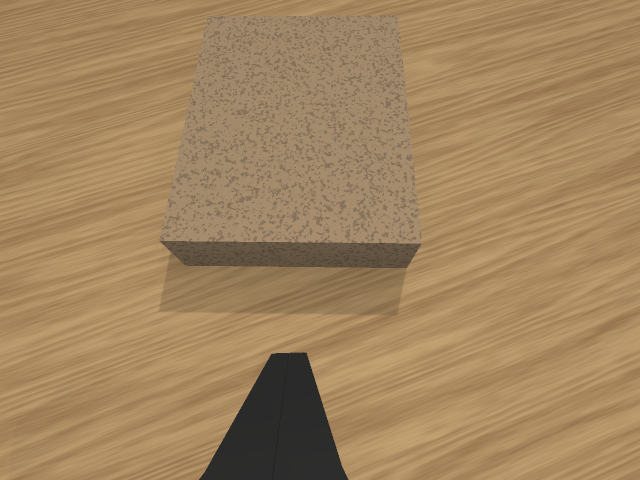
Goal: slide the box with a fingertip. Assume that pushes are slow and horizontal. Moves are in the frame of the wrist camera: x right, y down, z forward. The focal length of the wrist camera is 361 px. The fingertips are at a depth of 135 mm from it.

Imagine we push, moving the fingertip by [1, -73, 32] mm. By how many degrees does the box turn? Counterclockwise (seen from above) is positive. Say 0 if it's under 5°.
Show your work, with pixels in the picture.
The push goes from [289, 360] to [298, 178].
In the picture, it goes mostly up.
The center of mass is at [299, 131]. Projected to the push's height, it's at [299, 140].
The push's line passes through the center of mass.
Pushing up, through the center of mass, slides it with almost no turn.
Answer: 0

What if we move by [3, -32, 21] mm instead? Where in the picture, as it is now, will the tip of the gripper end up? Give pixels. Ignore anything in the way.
[301, 268]

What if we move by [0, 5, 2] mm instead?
[290, 372]

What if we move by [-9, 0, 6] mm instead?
[269, 355]
